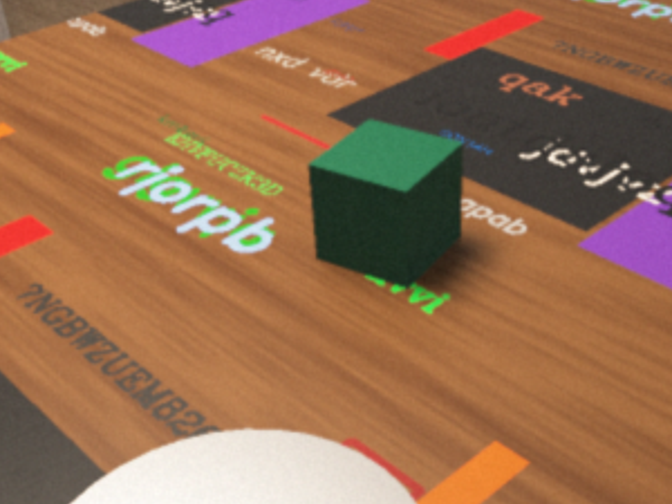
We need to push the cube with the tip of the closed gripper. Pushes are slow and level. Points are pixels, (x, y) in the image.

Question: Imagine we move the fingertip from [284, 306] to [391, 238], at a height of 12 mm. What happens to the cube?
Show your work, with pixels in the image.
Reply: In the image, it goes mostly right.
The center of mass is at [388, 201]. Projected to the push's height, it's at [388, 218].
The push's line passes below the center of mass.
Pushing right, below the center of mass, turns it counterclockwise.
Answer: It slides, and turns counterclockwise by about 15° (seen from above).
